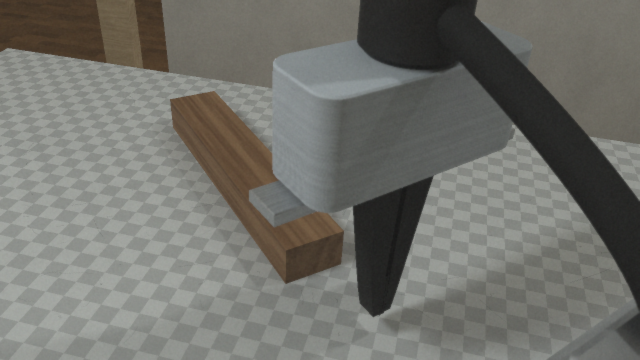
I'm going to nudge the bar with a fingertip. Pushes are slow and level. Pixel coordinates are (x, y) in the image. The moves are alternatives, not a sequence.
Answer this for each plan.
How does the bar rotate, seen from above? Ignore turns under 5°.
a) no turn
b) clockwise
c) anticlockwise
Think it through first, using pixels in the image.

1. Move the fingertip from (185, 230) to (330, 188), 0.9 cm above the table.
Center of mass: (243, 170)
Looking along the push, its line passes 4.1 cm right of the center of mass.
Pushing on the right turns it counterclockwise.
Answer: c

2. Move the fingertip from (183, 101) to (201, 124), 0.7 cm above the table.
Center of mass: (243, 170)
The line of the push goes through the center of mass.
That leaves almost no lever to turn it.
Answer: a
